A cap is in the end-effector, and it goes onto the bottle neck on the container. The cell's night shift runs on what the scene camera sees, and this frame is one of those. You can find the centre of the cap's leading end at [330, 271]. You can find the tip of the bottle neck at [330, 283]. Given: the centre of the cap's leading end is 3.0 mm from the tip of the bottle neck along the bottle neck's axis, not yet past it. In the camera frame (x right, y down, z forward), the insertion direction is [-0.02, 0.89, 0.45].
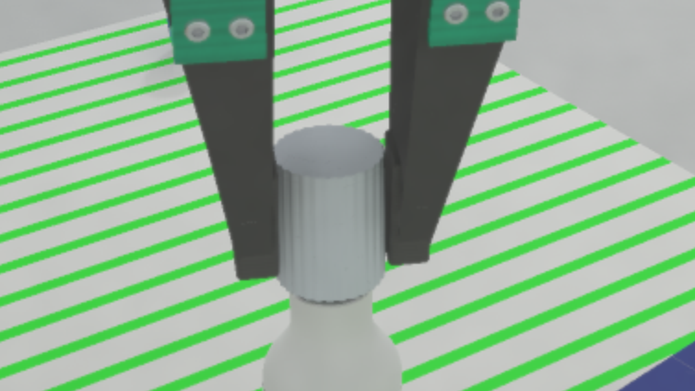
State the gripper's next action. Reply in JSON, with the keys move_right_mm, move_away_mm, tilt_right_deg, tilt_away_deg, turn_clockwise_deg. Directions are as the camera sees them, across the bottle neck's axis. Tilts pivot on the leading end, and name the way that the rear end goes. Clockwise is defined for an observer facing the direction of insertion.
{"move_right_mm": 0.0, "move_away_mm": 0.0, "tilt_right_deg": 0, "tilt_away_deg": 0, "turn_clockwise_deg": 0}
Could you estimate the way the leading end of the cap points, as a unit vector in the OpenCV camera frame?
[-0.02, 0.89, 0.45]
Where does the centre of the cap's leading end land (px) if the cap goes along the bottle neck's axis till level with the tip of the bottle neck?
[330, 283]
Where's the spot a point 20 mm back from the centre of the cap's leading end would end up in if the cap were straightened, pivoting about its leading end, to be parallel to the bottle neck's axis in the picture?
[329, 193]
